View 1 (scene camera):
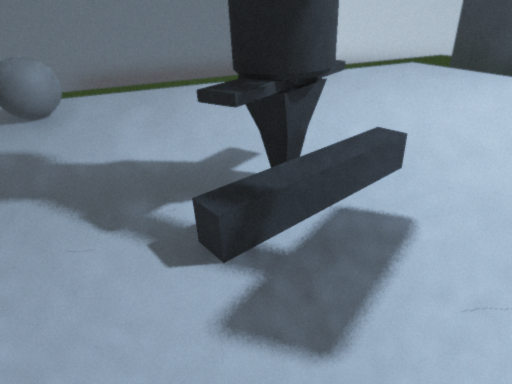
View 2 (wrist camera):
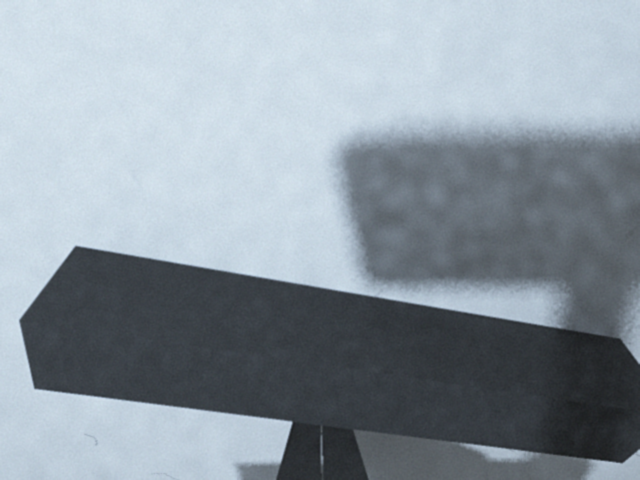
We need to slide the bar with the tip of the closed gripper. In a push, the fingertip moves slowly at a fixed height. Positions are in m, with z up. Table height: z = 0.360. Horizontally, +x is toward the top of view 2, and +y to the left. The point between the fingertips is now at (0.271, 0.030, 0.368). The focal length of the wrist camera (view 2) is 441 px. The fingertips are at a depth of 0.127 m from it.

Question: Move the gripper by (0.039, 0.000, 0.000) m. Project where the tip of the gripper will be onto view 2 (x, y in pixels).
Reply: (319, 319)

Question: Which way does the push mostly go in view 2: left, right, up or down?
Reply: up

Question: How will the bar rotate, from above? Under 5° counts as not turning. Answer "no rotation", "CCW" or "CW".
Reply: CW

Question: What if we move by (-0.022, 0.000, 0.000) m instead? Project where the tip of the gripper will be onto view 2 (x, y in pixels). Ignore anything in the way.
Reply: (321, 456)

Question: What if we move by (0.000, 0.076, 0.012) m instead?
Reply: (32, 459)

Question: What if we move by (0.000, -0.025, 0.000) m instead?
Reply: (406, 415)

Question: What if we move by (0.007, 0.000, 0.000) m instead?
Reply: (321, 401)
